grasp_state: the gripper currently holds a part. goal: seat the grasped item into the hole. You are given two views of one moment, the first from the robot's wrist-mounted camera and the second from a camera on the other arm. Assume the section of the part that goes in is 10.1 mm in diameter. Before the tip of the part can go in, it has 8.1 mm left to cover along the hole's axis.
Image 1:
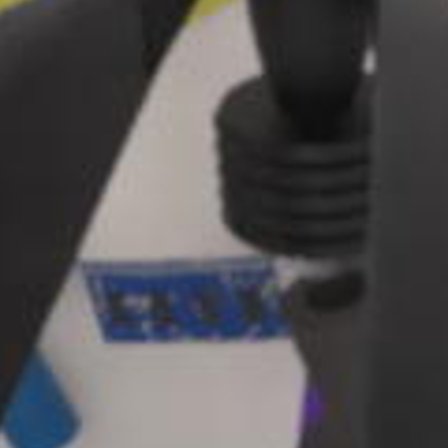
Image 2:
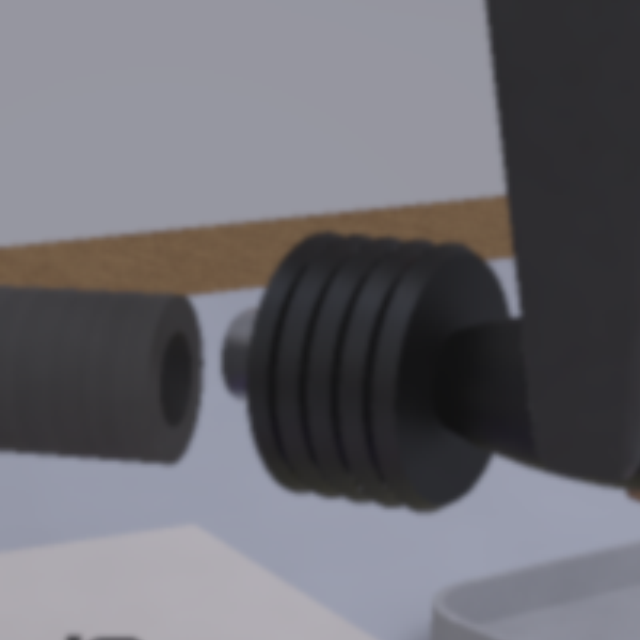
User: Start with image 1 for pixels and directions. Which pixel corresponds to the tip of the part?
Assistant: (322, 259)

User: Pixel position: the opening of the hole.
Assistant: (337, 290)

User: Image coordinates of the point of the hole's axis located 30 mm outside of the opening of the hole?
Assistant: (270, 118)

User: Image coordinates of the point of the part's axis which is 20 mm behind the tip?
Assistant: (316, 136)

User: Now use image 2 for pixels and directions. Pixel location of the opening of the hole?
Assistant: (176, 379)

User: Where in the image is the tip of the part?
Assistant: (245, 354)

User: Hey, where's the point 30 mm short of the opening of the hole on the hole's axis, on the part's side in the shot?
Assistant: (450, 396)

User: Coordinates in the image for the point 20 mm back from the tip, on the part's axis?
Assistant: (412, 374)

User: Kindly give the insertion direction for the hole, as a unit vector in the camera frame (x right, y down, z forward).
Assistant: [-0.94, -0.06, 0.33]

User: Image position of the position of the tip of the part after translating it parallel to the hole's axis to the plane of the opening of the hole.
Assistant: (173, 350)

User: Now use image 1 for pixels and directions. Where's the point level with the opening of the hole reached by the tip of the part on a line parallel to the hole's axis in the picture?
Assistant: (340, 302)

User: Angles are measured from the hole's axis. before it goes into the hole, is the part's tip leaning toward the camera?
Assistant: no

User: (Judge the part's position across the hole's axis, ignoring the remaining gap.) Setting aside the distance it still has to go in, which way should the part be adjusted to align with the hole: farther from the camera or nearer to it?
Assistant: Farther

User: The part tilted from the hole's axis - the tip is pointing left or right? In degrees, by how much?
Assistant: 14.9 deg left

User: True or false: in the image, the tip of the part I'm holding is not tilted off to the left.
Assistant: False

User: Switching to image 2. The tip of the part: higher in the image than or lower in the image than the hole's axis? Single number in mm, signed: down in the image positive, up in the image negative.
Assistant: -3
